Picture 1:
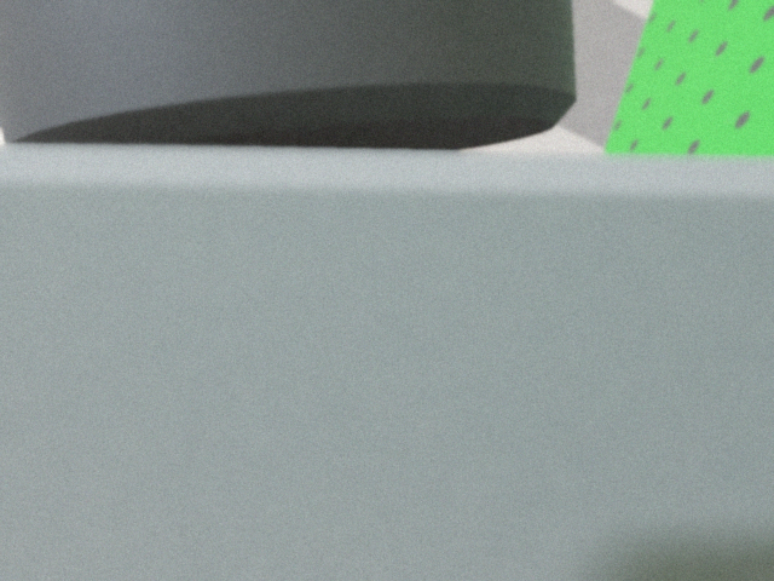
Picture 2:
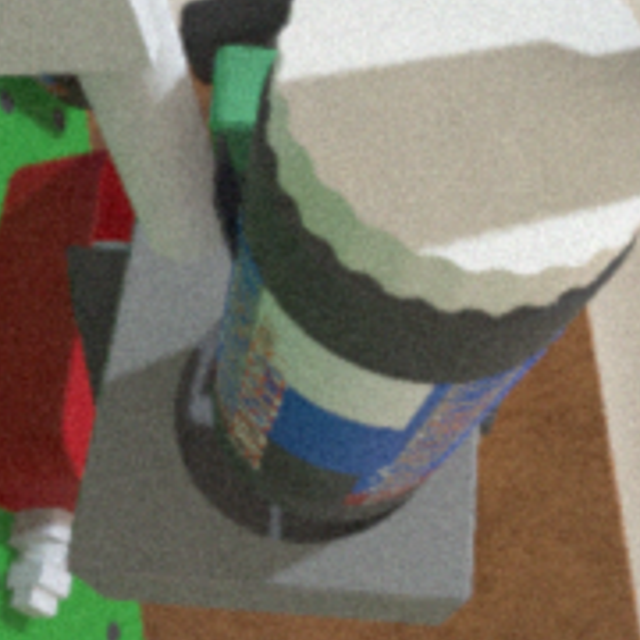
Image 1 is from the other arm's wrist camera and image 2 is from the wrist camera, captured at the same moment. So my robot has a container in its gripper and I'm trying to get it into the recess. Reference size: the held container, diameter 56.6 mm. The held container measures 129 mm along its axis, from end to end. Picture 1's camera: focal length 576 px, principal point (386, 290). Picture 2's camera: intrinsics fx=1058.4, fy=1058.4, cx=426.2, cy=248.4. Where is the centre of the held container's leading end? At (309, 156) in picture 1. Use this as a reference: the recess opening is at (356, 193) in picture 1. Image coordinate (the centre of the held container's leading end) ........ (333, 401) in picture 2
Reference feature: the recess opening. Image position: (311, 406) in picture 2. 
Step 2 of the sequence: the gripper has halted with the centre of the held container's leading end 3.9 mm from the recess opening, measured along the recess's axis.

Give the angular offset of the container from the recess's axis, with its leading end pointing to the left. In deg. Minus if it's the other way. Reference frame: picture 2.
6.9
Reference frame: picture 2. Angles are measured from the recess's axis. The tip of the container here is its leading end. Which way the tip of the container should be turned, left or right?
It should be turned to the right.
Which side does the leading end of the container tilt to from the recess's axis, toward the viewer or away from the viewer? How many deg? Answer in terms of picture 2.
Toward, 1.3°
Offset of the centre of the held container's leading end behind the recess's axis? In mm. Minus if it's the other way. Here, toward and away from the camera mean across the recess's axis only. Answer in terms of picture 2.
0
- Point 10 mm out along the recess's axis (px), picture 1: (357, 101)
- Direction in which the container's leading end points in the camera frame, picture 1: [0.10, 0.98, 0.16]
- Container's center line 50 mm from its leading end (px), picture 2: (373, 319)
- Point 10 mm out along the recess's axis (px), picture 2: (311, 393)
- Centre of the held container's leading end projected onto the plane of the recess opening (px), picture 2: (333, 406)
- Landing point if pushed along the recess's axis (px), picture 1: (309, 192)
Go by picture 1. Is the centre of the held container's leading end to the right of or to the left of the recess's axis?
Left
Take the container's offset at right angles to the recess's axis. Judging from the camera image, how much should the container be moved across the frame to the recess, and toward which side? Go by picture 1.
5 mm toward the right
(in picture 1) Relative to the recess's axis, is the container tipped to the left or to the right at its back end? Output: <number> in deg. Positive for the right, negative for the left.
-7.0
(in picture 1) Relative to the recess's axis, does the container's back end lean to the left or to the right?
Left
